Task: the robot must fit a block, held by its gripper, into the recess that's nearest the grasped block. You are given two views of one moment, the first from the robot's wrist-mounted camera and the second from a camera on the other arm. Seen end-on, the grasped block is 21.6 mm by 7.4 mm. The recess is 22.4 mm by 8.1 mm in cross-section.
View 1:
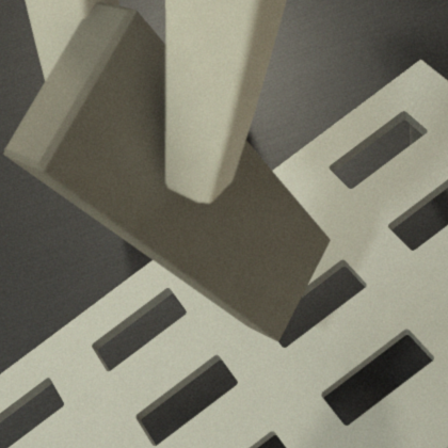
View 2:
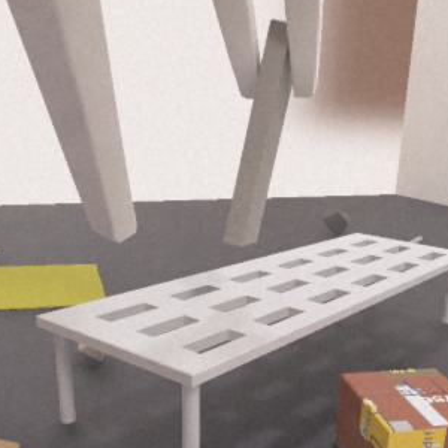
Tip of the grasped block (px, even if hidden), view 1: (289, 284)
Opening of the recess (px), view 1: (314, 303)
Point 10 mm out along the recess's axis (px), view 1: (307, 286)
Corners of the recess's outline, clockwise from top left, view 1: (261, 320), (343, 258), (368, 285), (284, 349)
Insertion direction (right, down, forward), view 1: [0.31, 0.45, 0.84]
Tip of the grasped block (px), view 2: (240, 243)
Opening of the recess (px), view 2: (235, 303)
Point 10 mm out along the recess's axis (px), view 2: (236, 277)
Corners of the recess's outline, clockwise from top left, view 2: (207, 307), (245, 295), (262, 299), (224, 312)
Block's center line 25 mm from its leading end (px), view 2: (255, 174)
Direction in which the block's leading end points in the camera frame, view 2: [-0.23, 0.94, 0.27]
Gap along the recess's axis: 22 mm
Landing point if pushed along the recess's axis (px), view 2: (238, 300)
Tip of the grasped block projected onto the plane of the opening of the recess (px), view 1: (305, 320)
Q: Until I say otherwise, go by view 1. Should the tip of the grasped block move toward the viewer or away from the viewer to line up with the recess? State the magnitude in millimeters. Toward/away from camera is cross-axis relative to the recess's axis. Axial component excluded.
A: Away, 3 mm
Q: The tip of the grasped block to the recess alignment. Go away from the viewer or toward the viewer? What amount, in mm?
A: Away, 3 mm
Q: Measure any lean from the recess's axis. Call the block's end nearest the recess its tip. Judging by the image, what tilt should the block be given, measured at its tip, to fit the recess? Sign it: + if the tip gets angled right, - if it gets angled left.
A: -11°
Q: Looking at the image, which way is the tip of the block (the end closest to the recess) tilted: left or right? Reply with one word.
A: right
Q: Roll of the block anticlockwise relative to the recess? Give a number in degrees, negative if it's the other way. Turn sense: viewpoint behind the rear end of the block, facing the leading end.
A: +24
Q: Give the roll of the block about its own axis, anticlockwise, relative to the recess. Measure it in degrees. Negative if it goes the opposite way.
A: +24
